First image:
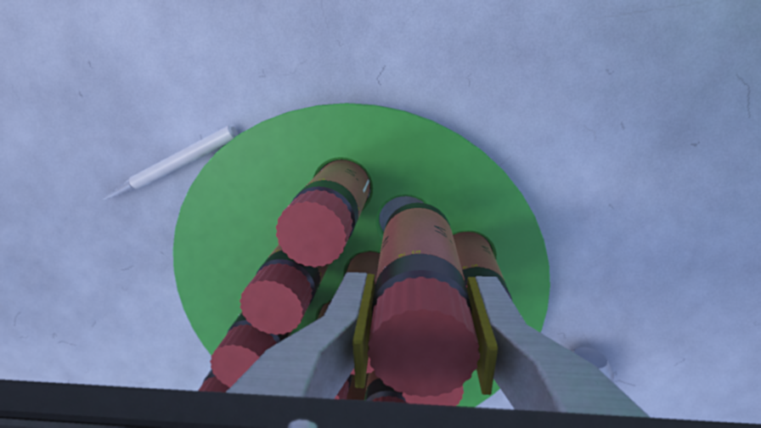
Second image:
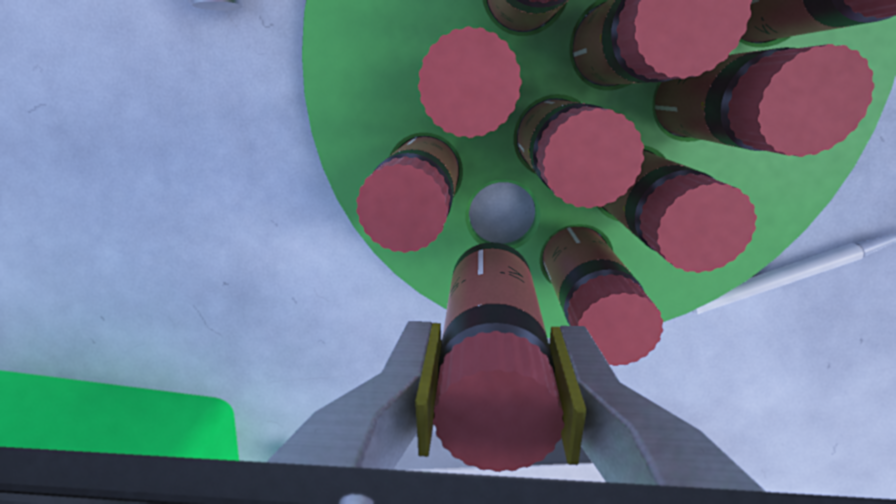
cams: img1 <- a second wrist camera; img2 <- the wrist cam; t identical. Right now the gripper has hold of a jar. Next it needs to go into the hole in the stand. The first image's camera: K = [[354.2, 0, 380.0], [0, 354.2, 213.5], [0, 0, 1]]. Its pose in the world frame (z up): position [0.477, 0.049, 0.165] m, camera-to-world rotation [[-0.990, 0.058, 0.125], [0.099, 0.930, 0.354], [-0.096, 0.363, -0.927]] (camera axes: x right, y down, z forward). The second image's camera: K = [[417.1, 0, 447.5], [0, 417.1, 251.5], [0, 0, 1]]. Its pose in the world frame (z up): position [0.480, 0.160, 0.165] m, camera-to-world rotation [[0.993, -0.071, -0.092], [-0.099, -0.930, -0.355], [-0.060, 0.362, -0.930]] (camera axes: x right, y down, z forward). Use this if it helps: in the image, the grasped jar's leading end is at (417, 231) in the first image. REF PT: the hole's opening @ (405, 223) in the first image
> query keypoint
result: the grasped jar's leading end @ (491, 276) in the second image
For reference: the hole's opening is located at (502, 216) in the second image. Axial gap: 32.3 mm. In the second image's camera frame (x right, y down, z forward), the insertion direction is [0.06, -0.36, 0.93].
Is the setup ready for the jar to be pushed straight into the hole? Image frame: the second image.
Not yet. Move the jar 6.8 mm right and 9.3 mm towards the camera. Then push it straight in.
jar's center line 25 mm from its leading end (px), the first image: (418, 264)
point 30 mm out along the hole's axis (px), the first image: (403, 252)
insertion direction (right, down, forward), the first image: [0.10, -0.36, 0.93]
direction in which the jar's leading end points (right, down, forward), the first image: [0.08, -0.36, 0.93]
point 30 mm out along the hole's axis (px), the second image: (508, 243)
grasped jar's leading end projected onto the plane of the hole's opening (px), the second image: (488, 241)
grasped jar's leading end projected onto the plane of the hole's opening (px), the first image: (417, 202)
